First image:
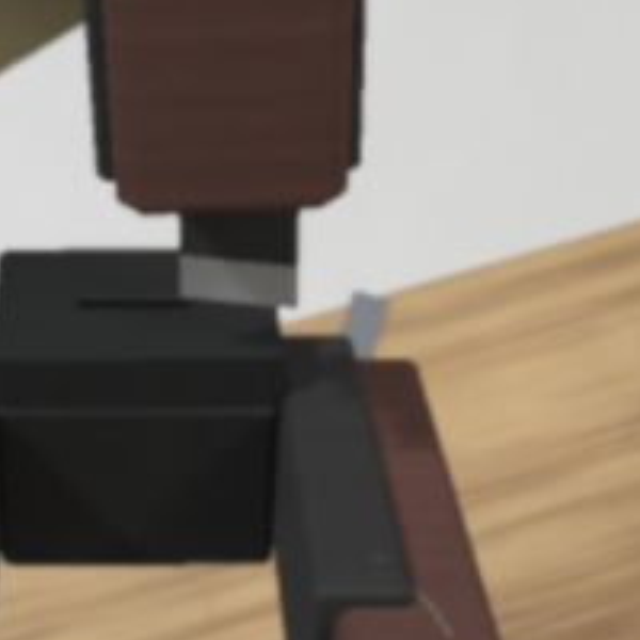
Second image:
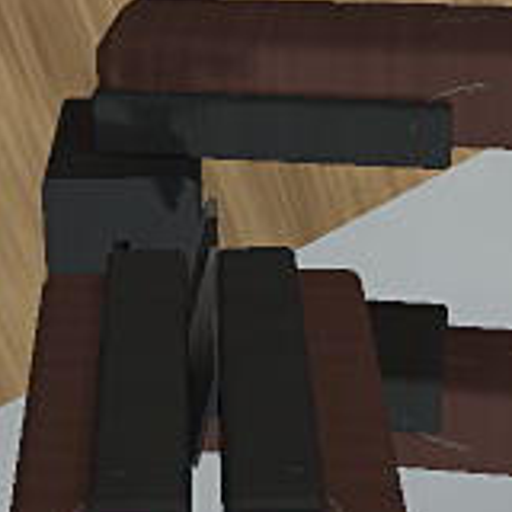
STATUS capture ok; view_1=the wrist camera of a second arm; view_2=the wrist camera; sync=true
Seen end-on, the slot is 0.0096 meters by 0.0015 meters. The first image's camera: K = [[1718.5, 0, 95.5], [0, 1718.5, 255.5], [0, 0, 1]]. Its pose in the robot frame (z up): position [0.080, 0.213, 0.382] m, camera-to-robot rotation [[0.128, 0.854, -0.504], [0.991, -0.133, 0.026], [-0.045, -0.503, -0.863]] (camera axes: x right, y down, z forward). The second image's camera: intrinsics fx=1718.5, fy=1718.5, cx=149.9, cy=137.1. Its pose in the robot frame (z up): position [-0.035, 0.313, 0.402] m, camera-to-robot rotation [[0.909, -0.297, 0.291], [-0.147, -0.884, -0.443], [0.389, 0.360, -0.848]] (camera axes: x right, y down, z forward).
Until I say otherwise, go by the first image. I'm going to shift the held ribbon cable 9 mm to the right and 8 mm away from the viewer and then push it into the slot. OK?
No. That move goes the wrong way. Tilt the held ribbon cable's back end 3° to the right, pivoting on its tip. Turn it 14° anticlockwise, as seen from its back end. Shift the held ribbon cable 9 mm to the left and 8 mm away from the viewer. Then push it straight in.
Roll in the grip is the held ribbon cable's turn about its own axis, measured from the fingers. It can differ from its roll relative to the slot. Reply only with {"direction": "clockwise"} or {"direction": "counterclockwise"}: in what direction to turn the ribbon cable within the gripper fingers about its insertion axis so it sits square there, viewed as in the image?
{"direction": "counterclockwise"}
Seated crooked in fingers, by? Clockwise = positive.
+14°
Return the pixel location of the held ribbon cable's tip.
[240, 298]
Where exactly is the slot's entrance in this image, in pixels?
[134, 301]
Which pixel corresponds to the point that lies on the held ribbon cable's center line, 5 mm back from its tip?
[239, 247]
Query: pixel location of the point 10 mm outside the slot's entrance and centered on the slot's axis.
[134, 202]
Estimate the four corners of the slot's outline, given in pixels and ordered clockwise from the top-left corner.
[78, 296], [191, 296], [191, 306], [77, 306]
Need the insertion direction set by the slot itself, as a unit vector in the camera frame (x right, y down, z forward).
[0.02, 0.82, 0.57]
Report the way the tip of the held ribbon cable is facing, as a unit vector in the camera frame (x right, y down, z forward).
[0.06, 0.81, 0.59]
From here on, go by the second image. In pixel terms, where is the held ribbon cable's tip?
[201, 238]
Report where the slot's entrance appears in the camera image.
[123, 284]
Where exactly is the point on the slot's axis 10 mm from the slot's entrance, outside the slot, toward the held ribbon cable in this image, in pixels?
[117, 330]
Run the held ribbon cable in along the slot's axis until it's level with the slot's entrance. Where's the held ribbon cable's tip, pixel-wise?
[202, 211]
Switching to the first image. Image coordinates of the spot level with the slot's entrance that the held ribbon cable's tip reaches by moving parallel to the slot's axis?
[237, 362]
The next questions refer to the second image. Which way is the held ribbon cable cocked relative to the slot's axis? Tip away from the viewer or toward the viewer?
toward
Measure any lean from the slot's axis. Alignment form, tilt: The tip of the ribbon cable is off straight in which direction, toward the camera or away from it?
The tip is off straight by 2° toward the camera.
